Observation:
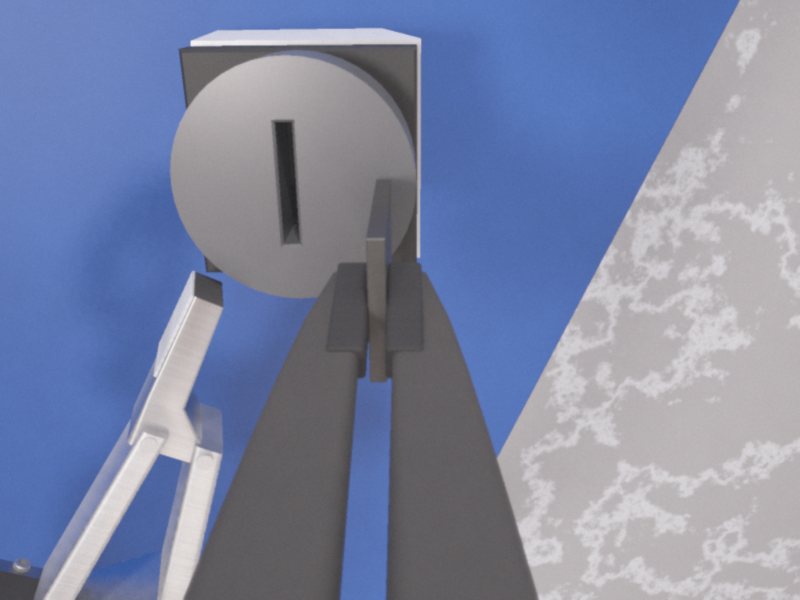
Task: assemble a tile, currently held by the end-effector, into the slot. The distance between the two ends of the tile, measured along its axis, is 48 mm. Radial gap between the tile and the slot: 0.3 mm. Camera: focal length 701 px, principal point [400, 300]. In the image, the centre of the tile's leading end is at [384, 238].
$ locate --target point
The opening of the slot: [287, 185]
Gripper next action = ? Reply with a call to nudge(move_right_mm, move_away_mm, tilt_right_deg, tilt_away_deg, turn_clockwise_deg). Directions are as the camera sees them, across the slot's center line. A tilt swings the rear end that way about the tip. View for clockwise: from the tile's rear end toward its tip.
nudge(-27.7, -4.2, 0, 0, 0)
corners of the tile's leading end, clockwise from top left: [376, 179], [390, 179], [392, 293], [378, 293]
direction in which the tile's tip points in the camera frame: [0.01, -0.39, 0.92]
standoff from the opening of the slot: 1.3 mm
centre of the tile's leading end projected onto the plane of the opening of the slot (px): [384, 236]
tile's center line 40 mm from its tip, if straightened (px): [378, 297]
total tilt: 0°
